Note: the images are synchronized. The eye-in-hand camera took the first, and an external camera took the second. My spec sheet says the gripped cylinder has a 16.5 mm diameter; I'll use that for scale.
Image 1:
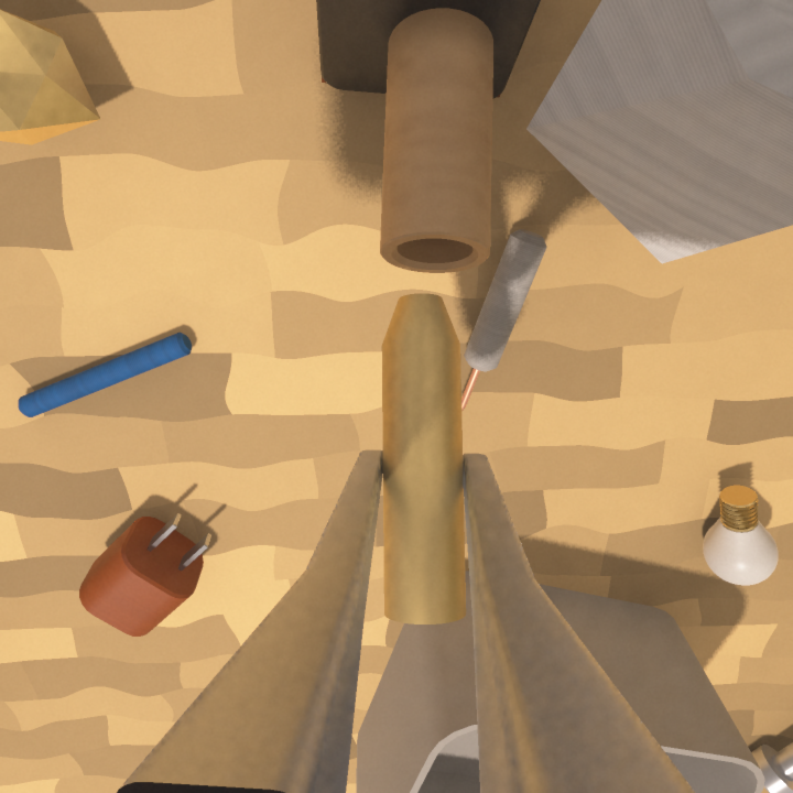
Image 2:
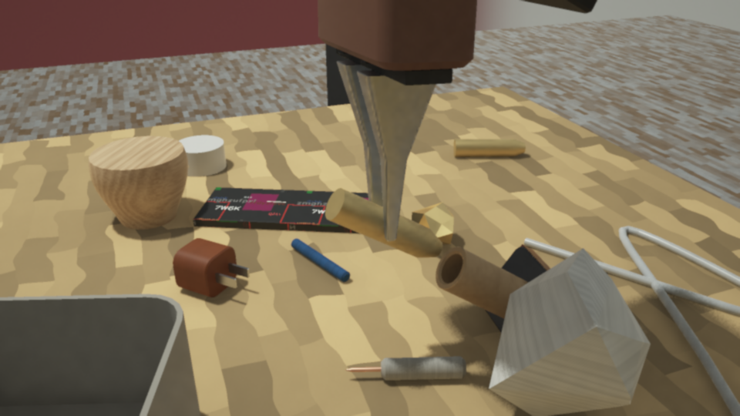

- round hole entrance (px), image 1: [434, 255]
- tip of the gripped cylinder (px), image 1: [420, 299]
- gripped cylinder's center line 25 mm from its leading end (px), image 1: [422, 417]
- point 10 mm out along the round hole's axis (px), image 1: [433, 299]
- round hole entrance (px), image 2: [450, 267]
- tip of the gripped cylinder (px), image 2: [436, 249]
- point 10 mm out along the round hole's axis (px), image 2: [436, 260]
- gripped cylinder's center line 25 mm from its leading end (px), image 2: [399, 232]
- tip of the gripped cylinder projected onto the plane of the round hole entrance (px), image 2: [453, 257]
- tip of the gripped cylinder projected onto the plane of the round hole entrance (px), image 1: [421, 246]

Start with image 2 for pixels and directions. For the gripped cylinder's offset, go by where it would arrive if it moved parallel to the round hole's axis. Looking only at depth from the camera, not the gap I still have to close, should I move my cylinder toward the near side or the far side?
Toward the near side.

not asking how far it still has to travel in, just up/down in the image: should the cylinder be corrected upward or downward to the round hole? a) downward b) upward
a

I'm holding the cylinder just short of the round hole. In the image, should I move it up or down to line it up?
down

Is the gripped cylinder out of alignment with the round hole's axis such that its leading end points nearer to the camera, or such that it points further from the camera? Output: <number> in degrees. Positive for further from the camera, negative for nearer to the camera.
2

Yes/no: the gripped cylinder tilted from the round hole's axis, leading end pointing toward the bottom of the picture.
no

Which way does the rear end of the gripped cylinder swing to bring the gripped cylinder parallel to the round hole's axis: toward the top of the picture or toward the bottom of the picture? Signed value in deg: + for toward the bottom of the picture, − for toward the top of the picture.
-3
